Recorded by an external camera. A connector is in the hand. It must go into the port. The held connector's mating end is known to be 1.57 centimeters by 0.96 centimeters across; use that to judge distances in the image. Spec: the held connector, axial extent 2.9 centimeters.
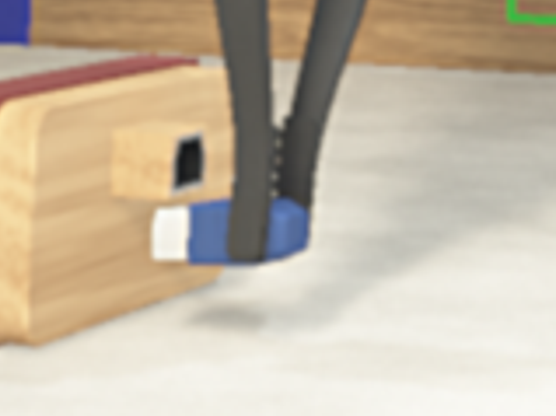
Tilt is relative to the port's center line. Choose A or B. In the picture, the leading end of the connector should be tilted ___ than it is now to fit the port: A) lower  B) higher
B
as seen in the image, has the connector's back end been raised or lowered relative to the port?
it's been raised.
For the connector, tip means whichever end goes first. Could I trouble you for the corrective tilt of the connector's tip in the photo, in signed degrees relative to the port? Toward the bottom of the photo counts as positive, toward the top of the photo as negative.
-4°
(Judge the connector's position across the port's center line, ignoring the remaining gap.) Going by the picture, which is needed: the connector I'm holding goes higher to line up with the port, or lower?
higher
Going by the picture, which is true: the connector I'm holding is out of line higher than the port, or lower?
lower
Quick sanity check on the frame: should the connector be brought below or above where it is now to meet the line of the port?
Above
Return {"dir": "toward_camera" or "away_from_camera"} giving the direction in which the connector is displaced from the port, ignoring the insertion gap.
{"dir": "toward_camera"}
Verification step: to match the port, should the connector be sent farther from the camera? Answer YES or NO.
YES
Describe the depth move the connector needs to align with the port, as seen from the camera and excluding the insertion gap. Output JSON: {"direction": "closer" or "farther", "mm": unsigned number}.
{"direction": "farther", "mm": 15}
